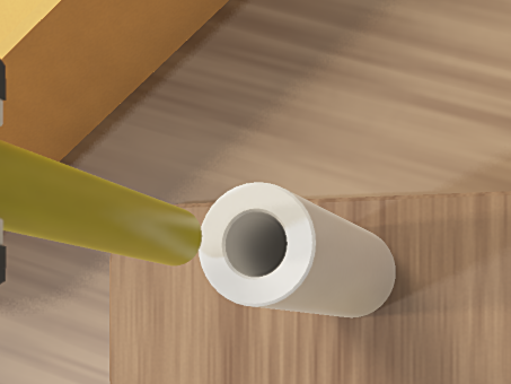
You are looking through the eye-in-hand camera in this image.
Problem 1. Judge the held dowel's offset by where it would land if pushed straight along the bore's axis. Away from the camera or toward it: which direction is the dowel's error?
Away from the camera.
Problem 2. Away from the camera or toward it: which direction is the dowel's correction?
Toward the camera.
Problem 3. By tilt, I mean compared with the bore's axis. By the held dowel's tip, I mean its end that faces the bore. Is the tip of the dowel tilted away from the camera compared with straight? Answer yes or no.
yes
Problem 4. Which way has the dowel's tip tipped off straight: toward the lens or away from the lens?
Away from the lens, by 3°.
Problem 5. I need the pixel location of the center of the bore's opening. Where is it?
(255, 244)
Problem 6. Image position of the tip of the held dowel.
(176, 237)
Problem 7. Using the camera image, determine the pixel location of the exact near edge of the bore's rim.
(285, 252)
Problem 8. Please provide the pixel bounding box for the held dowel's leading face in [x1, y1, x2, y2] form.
[154, 213, 199, 261]
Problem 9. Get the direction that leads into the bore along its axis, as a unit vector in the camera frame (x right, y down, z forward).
[0.26, 0.00, 0.97]
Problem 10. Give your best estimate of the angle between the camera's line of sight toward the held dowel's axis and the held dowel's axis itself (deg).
22°
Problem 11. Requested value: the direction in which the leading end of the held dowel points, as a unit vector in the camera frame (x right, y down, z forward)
[0.22, 0.00, 0.98]
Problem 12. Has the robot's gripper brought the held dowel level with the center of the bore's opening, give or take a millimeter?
no
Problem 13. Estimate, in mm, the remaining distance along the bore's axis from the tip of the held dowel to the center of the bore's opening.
6.3 mm
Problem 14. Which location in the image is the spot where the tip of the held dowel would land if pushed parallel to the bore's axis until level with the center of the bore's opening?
(194, 242)
